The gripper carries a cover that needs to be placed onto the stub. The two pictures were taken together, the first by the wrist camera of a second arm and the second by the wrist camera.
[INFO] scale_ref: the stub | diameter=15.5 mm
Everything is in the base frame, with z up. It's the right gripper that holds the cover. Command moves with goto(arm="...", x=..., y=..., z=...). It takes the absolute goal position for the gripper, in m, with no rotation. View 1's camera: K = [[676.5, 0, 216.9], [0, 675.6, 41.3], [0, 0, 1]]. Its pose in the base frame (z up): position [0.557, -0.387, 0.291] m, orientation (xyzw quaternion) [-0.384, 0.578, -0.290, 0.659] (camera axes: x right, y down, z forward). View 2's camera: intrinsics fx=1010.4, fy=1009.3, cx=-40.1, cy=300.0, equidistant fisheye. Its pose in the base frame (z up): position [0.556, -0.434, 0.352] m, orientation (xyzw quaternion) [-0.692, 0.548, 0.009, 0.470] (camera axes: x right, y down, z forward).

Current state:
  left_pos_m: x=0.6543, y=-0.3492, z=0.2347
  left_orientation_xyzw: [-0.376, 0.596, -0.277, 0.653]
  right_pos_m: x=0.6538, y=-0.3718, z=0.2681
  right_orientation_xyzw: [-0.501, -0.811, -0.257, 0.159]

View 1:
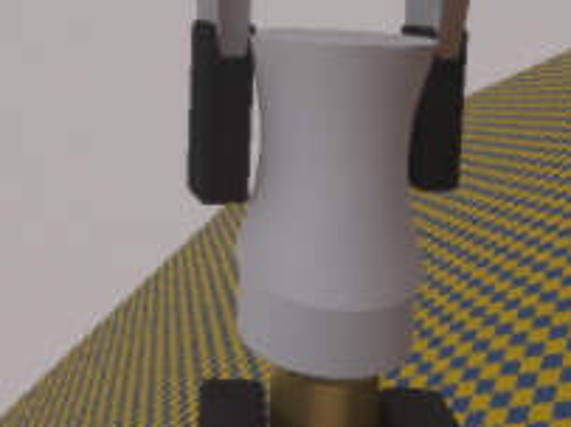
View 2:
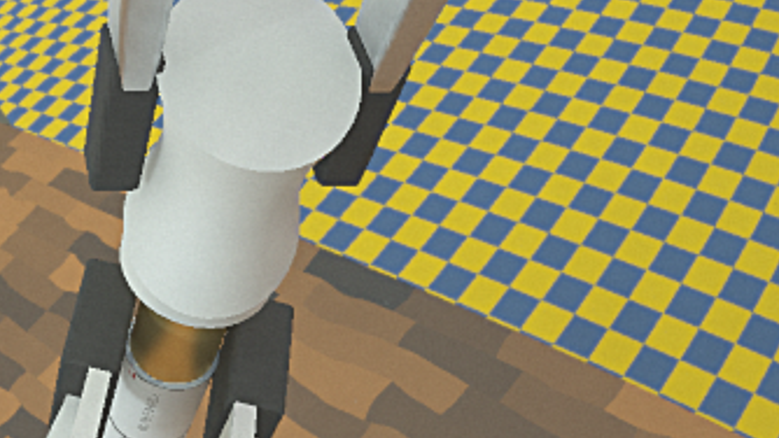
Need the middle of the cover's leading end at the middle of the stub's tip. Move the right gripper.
goto(arm="right", x=0.6538, y=-0.3702, z=0.2650)
